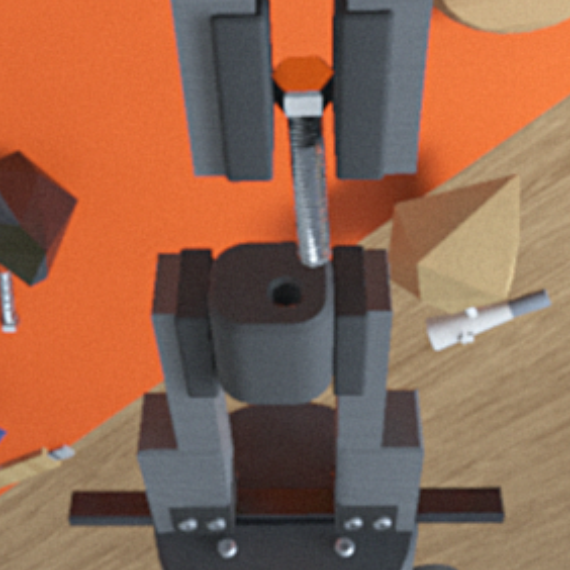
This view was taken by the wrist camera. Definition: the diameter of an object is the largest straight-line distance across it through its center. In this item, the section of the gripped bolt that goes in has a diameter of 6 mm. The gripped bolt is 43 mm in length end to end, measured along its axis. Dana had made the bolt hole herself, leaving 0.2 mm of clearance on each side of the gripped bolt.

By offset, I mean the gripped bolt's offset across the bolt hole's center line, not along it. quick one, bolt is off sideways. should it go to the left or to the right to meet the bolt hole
to the left

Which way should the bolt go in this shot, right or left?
It should go left.

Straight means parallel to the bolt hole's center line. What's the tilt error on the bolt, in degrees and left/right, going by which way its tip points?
2.1° right

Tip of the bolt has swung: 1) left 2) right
2

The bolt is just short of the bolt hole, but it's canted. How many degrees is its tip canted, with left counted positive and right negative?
-2.1°

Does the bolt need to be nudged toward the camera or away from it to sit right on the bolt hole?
Away from it

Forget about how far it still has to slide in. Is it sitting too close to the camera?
Yes

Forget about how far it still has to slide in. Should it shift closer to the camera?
No
